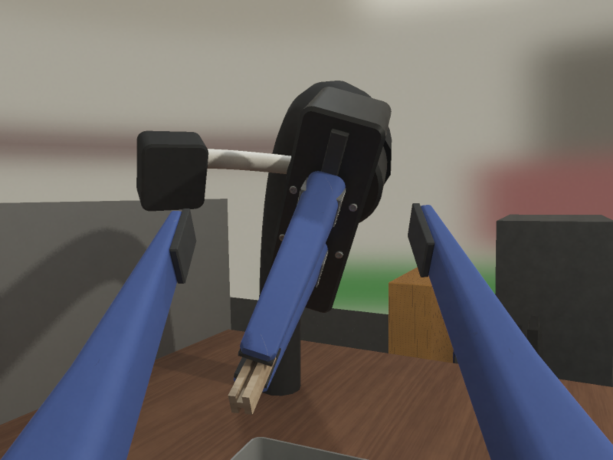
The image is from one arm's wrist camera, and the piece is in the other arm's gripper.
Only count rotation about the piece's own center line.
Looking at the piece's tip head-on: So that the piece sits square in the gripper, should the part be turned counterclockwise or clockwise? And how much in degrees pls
19 degrees clockwise
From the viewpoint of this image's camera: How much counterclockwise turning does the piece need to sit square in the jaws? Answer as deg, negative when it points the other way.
-19
